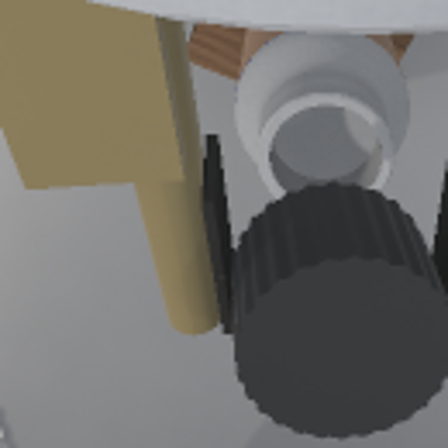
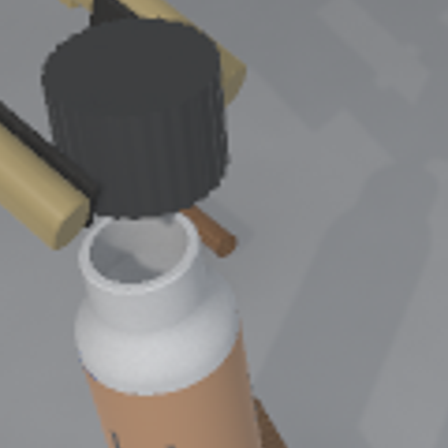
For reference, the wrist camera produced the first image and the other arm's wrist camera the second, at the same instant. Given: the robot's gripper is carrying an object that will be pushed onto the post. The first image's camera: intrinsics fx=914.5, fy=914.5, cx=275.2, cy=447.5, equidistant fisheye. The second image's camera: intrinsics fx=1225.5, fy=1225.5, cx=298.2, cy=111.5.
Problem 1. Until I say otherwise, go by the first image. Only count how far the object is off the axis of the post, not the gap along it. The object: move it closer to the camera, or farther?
Closer
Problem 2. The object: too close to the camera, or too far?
Too far
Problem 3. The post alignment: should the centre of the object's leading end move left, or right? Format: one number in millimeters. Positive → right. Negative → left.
0.6
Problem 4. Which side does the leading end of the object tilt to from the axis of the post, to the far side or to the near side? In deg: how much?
Near side, 0.4°
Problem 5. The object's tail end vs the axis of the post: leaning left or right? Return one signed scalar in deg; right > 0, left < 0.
4.5
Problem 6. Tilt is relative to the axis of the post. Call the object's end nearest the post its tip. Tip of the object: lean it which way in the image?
Right
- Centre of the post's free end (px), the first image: [326, 157]
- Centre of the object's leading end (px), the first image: [330, 270]
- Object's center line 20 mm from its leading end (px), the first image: [346, 349]
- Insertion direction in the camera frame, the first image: [0.02, -0.67, 0.74]
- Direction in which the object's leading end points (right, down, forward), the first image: [-0.06, -0.67, 0.74]
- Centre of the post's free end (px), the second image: [138, 246]
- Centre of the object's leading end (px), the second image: [144, 164]
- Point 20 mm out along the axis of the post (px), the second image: [120, 169]
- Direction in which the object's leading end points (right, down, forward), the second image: [0.03, 0.80, 0.59]
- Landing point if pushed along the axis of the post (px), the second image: [166, 262]
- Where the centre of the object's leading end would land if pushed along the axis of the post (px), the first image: [325, 196]
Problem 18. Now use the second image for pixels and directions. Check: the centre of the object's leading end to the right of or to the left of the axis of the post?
Right
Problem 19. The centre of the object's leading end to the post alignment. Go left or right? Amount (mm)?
Left, 4.4 mm
